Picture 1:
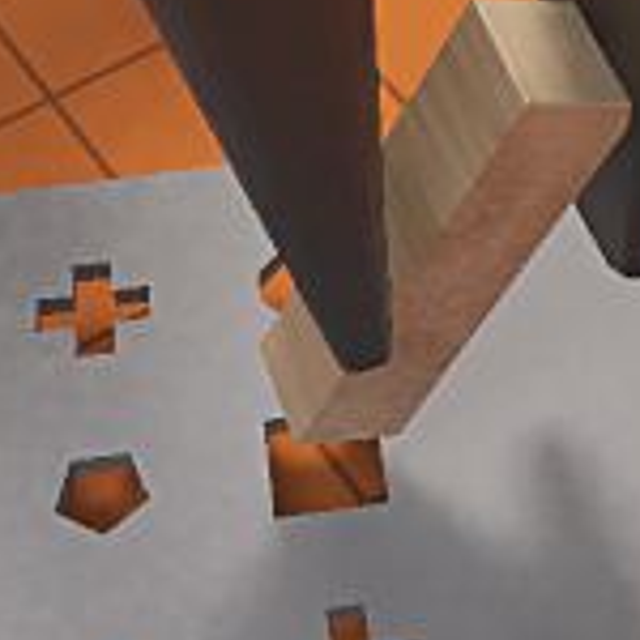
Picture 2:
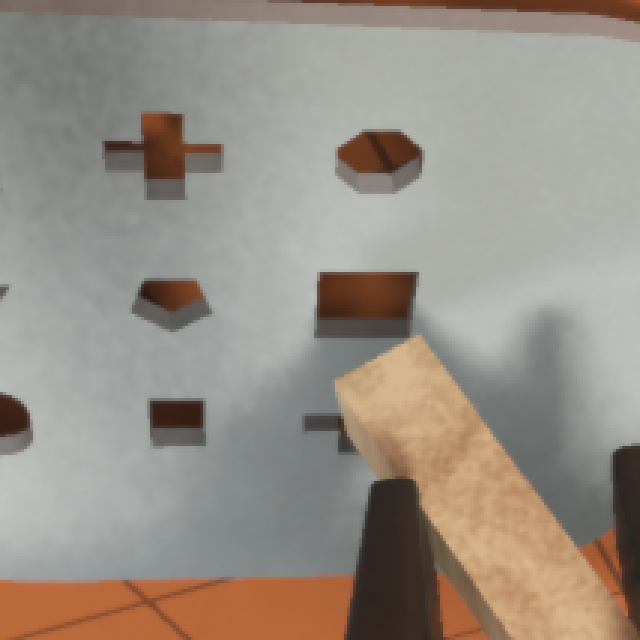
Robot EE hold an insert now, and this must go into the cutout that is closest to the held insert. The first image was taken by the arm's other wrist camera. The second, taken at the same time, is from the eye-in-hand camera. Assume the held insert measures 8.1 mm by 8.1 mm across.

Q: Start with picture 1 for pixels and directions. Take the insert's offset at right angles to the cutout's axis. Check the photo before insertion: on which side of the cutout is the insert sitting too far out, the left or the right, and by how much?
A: The right, 0.7 mm
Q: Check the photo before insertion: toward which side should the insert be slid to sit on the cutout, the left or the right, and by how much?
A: The left, 0.7 mm
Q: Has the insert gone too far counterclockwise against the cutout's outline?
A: Yes
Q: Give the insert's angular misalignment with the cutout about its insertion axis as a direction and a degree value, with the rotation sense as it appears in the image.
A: anticlockwise 13 deg
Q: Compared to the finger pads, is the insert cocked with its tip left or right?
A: Left
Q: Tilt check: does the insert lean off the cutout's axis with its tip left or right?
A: Left
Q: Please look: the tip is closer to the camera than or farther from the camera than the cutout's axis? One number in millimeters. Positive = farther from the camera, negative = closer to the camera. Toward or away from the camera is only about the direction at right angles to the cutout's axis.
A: 0.3
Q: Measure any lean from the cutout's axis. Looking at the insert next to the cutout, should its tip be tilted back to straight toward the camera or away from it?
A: Its tip should be tilted back away from the camera.
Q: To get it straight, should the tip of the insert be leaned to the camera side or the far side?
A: Lean it 2° to the far side.
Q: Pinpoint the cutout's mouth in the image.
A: (325,460)
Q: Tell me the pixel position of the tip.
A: (327,392)
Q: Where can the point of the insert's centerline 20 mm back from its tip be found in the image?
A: (449,211)
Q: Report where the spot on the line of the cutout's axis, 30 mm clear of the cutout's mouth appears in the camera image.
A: (295,204)
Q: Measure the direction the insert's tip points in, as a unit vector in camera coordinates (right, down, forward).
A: [-0.42, 0.61, 0.67]
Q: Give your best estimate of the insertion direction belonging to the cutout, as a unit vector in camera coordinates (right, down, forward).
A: [0.01, 0.60, 0.80]
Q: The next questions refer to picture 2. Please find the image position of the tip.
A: (381,384)
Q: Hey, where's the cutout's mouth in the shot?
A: (365,305)
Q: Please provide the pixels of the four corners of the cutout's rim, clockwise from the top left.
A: (318,271), (418,272), (409,337), (314,337)
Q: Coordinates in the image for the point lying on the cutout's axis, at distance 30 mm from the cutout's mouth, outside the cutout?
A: (392,604)
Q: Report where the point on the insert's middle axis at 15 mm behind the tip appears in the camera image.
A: (475,515)
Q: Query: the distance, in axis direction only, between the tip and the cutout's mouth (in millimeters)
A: 8.7
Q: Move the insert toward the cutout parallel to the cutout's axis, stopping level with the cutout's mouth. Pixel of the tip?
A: (373,303)
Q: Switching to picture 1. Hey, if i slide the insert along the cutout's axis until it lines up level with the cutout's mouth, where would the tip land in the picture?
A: (334,456)
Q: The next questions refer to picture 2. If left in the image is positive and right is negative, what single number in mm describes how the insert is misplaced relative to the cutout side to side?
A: -0.7 mm
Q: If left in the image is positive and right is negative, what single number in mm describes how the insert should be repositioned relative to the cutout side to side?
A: +0.7 mm
